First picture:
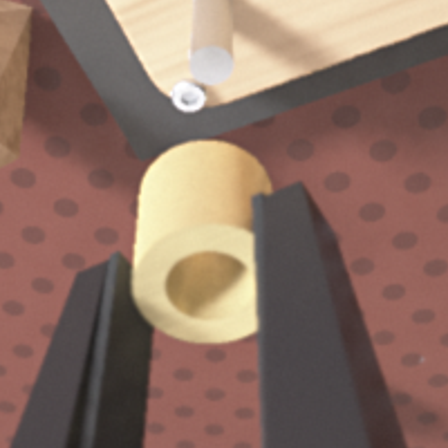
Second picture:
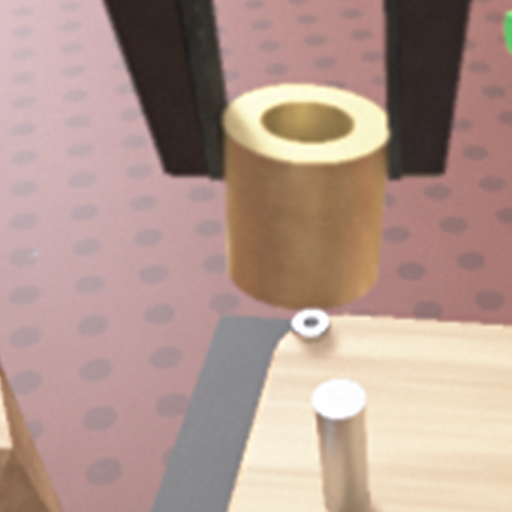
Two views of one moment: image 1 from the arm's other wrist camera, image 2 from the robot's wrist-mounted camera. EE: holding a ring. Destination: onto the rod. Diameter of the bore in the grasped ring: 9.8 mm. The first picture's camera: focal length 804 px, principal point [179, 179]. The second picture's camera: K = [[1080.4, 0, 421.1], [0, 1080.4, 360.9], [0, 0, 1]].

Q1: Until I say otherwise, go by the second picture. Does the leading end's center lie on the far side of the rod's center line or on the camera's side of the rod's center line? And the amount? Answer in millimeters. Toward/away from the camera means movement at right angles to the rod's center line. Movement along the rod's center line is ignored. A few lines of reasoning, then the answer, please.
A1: The second picture: leading end at [303, 268], rod at [339, 398]
The first picture: leading end at [206, 196], rod at [211, 65]
Let g be the gap along the axis, d the offset away from the second picture's camera, and s the offset to the right in the second picture
s ≈ -3.0 mm
In the second picture it looks 14.9 mm out along the axis: 0.7 g + 0.72 d + 0.01 s = 14.9
In the first picture it looks 16.7 mm out along the axis: 0.52 g - 0.68 d - 0.52 s = 16.7
Solving: g = 24.8 mm, d = -3.3 mm
=> Camera's side, 3.3 mm

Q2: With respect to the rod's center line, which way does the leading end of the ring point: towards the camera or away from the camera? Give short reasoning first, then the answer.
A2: Leading end at [303, 268]
10 mm back along its center line: [305, 190]
If it were straight, that would be at [296, 194]
The difference has a component of 4.3 px away from the camera
At about 5.45 px/mm, that's 4.3 / 5.45 = 0.8 mm
Its tail end leans asin(0.8 / 10) = 5° that way, so its leading end points towards the camera
=> Towards

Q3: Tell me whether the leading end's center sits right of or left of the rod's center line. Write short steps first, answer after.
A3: Leading end at [303, 268], rod at [339, 398]
Gap along the axis ≈ 24.8 mm
Pushed straight on, it lands at [317, 419]
Its miss has a component of 23.0 px left
Scale that way ≈ 7.77 px/mm
Offset = 23.0 / 7.77 = 3.0 mm
=> Left

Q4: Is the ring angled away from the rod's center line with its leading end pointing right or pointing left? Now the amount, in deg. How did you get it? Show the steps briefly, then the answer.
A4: Leading end at [303, 268]
10 mm back along its center line: [305, 190]
If it were straight, that would be at [296, 194]
The difference has a component of 9.9 px right
At about 9.48 px/mm, that's 9.9 / 9.48 = 1.0 mm
Its tail end leans asin(1.0 / 10) = 6° that way, so its leading end points left
=> Left, 6°
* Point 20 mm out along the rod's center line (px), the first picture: [209, 146]
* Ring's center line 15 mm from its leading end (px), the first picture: [208, 269]
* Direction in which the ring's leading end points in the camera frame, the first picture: [0.01, -0.53, 0.85]
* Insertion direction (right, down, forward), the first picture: [0.04, -0.63, 0.77]
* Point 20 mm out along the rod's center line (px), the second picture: [330, 280]
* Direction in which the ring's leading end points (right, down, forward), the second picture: [-0.09, 0.78, 0.62]
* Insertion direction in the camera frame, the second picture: [0.00, 0.72, 0.69]
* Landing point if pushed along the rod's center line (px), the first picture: [208, 90]

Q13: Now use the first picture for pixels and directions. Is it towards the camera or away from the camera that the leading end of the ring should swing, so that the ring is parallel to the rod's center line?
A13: Towards

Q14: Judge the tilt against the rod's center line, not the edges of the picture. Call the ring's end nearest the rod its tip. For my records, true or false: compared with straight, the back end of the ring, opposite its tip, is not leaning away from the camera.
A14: True
